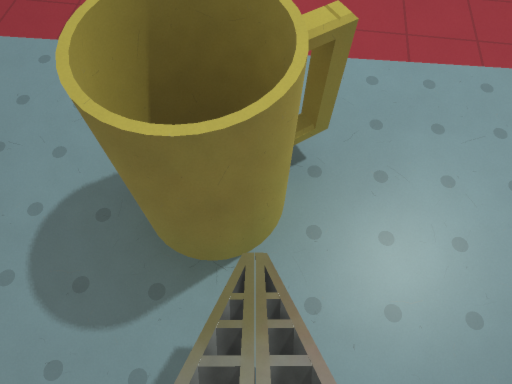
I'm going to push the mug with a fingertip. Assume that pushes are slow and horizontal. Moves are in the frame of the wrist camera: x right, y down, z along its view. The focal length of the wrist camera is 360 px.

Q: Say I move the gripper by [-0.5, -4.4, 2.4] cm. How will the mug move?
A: It slides, and turns counterclockwise by about 10° (seen from above).

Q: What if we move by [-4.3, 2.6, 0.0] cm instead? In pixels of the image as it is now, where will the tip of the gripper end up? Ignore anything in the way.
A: [115, 353]
